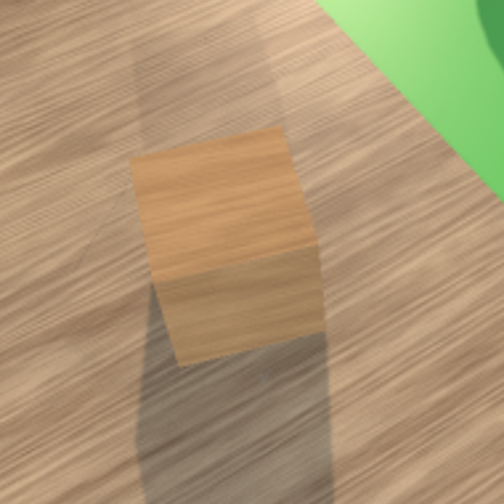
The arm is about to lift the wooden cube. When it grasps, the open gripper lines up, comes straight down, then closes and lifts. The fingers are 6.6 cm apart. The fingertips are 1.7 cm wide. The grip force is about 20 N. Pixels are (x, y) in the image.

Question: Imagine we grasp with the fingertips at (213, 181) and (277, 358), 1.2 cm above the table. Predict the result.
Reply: It's held firmly, and lifts cleanly.
